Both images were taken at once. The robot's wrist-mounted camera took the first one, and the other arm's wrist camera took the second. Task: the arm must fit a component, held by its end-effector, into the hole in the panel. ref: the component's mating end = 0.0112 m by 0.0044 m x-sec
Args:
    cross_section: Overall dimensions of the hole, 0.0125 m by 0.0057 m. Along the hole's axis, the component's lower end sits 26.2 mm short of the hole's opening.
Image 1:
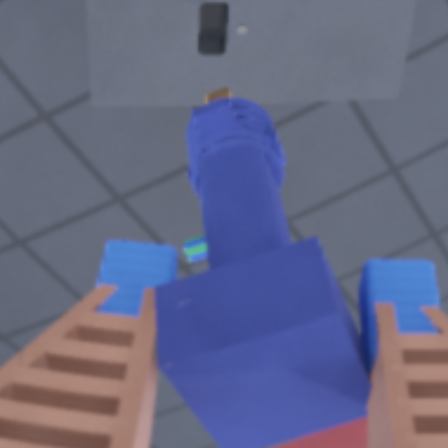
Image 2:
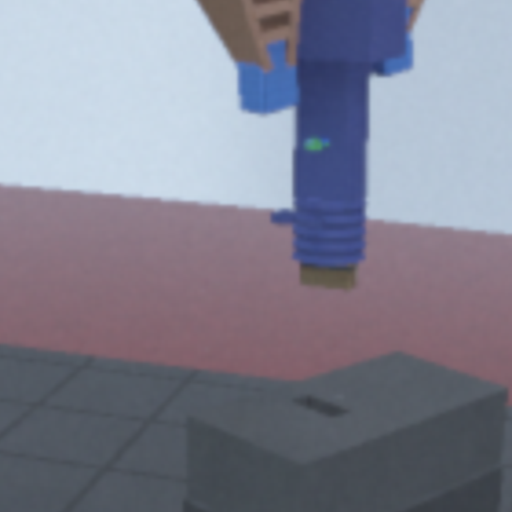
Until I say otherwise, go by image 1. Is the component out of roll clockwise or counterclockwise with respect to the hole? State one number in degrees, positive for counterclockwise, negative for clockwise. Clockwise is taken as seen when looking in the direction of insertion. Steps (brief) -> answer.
Across its tip, its midline runs from [215, 118] to [238, 110]
Matched to the hole, that would run from [214, 114] to [239, 113]
So it's rolled about 22° counterclockwise
Answer: 22
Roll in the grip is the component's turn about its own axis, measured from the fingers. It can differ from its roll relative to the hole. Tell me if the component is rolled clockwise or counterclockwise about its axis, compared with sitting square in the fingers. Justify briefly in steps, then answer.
Across its tip, its midline runs from [215, 118] to [238, 110]
Square in the fingers, that would run from [214, 114] to [239, 113]
So it's rolled about 22° counterclockwise
Answer: Counterclockwise
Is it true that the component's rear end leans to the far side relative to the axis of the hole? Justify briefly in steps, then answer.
If it were straight, the component would be seen about 39° from end-on
It's seen about 36° from end-on
Its rear end leans 39 - 36 = 3° to the near side, so its tip points to the far side
Answer: No
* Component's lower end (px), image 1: [226, 114]
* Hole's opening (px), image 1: [213, 29]
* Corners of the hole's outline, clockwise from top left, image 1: [199, 2], [229, 1], [226, 55], [197, 55]
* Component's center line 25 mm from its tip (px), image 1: [244, 210]
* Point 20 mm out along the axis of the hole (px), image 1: [223, 90]
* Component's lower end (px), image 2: [328, 285]
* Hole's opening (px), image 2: [320, 406]
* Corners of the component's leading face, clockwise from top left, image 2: [300, 285], [308, 280], [356, 285], [349, 290]
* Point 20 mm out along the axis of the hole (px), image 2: [325, 314]
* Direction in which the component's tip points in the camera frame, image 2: [-0.04, 0.96, 0.27]
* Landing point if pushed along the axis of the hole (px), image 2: [322, 406]
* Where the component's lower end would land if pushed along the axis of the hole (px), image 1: [213, 31]
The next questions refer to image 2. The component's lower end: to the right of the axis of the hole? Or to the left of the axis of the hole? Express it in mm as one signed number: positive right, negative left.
0.4
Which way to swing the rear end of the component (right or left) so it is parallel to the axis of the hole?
Right
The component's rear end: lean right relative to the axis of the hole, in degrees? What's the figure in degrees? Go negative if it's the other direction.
-2
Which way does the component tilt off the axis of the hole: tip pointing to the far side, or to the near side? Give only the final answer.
Near side
